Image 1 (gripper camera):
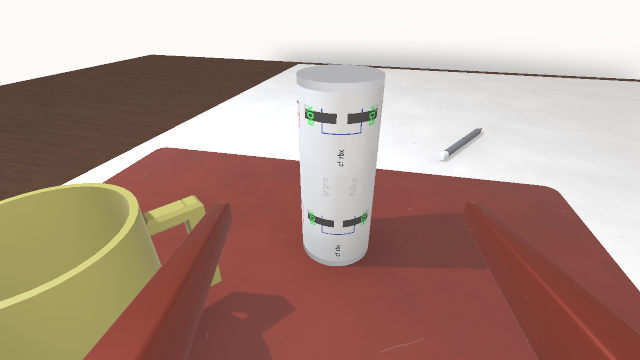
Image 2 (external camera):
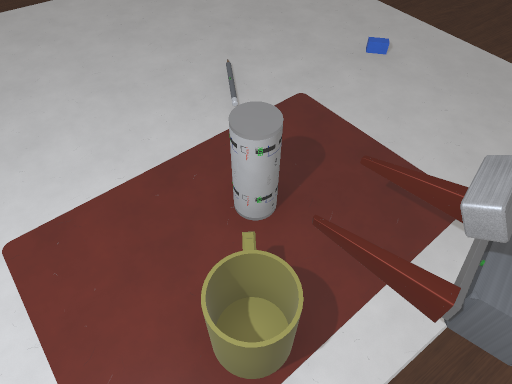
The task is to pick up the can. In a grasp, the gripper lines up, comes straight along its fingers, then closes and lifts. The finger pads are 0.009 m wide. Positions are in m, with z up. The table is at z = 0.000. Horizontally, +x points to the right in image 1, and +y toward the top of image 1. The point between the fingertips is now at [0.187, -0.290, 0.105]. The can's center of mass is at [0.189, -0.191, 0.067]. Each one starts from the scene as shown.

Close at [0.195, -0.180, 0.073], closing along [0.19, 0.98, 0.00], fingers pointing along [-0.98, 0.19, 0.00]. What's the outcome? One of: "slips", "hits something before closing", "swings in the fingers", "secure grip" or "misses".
secure grip

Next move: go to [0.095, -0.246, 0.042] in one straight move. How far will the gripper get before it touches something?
About 0.049 m

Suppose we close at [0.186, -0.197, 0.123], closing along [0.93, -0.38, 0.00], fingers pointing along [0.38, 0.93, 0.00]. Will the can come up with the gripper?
Yes.

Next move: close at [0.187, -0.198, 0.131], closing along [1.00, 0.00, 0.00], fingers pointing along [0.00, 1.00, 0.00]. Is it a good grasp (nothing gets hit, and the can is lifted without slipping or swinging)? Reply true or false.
true

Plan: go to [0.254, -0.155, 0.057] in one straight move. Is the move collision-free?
No.

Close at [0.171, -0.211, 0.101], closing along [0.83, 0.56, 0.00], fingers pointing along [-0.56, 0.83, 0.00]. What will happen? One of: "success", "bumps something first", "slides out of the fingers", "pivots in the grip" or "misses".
bumps something first
